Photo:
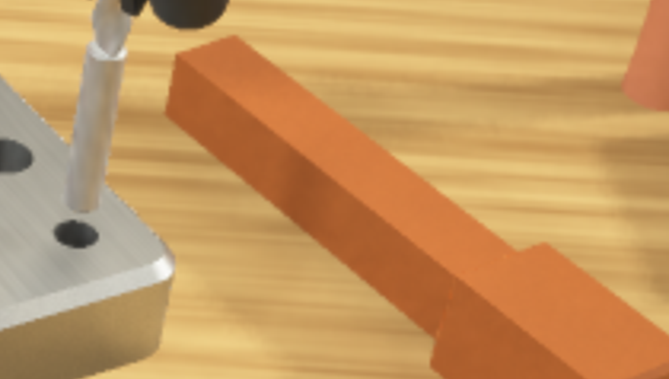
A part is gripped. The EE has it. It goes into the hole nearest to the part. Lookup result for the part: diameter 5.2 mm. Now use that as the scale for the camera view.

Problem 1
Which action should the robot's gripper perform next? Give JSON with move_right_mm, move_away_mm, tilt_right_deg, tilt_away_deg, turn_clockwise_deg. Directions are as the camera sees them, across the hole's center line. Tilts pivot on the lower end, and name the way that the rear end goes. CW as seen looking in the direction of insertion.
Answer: {"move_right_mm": 0.0, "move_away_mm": -0.1, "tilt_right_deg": 0, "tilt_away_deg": 0, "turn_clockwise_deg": 0}
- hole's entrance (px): (75, 234)
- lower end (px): (81, 203)
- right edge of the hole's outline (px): (98, 237)
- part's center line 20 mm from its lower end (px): (101, 82)
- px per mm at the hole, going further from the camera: 4.4
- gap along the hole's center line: 5.2 mm
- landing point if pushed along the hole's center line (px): (76, 233)
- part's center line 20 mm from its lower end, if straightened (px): (100, 82)
